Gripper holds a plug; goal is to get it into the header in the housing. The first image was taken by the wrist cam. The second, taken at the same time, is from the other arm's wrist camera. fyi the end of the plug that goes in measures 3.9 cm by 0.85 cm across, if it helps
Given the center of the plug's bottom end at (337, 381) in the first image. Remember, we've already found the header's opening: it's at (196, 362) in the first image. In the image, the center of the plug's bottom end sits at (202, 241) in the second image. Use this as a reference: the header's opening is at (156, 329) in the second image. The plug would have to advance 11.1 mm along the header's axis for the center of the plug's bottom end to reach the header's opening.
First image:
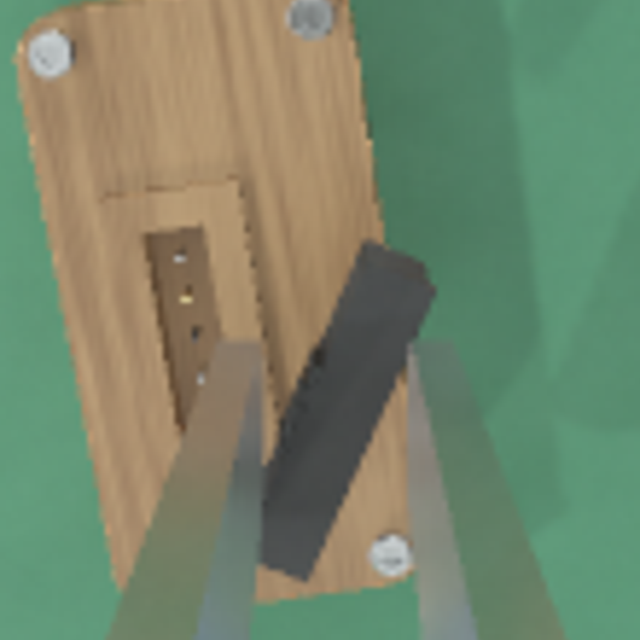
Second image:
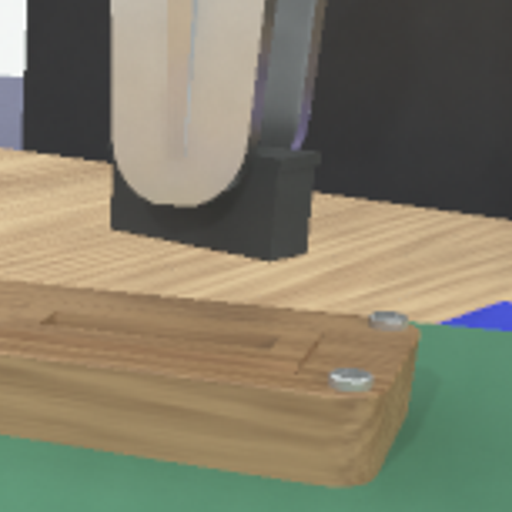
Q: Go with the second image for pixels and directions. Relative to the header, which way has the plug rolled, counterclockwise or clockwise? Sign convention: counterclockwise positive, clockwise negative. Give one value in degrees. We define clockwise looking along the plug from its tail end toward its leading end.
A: -31

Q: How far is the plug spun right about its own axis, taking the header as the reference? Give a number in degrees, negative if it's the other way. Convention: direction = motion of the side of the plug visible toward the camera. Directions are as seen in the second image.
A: -31

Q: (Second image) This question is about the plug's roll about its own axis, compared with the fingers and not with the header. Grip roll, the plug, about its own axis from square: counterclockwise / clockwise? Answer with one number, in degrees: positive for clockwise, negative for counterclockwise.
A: 23

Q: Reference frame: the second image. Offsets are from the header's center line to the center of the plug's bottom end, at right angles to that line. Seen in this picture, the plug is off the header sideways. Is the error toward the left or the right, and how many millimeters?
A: Toward the right, 6.4 mm

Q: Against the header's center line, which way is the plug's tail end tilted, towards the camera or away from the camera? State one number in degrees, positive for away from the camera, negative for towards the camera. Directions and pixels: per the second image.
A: 1

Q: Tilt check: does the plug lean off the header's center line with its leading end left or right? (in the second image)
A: Right

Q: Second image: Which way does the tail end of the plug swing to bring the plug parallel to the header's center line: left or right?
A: Right

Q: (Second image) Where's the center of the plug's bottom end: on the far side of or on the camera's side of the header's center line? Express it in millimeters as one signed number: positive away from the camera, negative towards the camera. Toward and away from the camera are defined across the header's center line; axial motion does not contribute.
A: 18.8

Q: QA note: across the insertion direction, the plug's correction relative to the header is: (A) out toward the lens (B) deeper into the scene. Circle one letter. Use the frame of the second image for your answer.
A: A
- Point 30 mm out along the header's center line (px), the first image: (171, 447)
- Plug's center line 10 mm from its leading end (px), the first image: (337, 406)
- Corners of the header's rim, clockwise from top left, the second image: (37, 323), (55, 311), (281, 336), (269, 350)
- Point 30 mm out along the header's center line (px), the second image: (171, 151)
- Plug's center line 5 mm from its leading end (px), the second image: (204, 213)
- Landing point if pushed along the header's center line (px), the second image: (196, 302)
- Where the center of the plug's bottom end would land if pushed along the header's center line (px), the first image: (337, 353)
